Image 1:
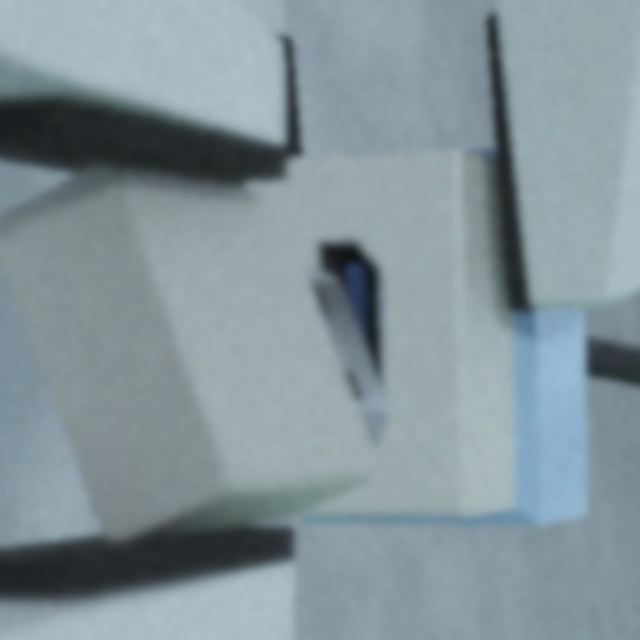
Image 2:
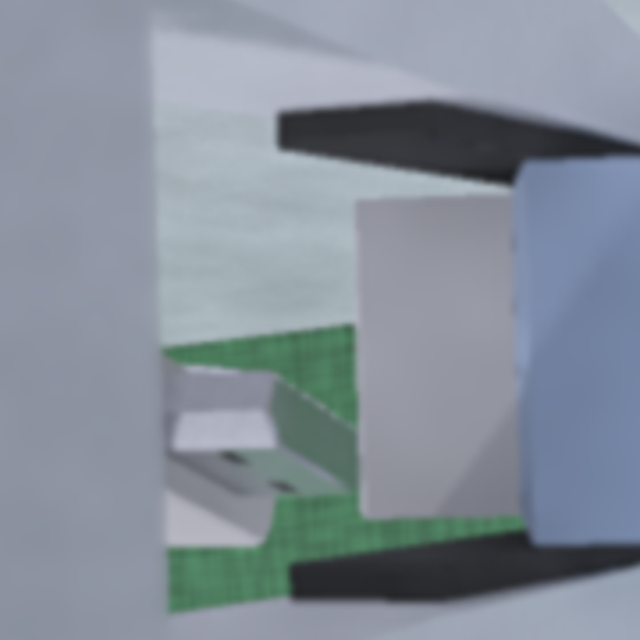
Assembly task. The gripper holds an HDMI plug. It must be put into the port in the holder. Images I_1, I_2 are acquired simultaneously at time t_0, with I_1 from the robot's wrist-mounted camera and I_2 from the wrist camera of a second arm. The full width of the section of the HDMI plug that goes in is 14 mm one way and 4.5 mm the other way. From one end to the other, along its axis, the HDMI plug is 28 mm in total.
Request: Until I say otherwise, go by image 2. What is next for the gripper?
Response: Roll the HDMI plug 22° clockwise, as seen from its back end. Shift the HDMI plug 5 mm toward the top of the picture and 2 mm toward the viewer. Then push it straight in.
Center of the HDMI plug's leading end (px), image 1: (340, 357)
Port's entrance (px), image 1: (351, 335)
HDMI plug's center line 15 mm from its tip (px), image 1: (227, 355)
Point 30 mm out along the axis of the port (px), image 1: (123, 325)
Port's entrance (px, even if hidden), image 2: (467, 360)
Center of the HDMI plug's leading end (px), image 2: (324, 440)
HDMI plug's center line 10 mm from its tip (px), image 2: (188, 443)
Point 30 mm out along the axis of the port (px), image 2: (51, 373)
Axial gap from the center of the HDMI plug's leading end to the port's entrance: 11 mm
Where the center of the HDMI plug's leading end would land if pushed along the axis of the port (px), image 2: (483, 436)
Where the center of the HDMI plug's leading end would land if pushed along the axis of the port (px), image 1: (411, 359)
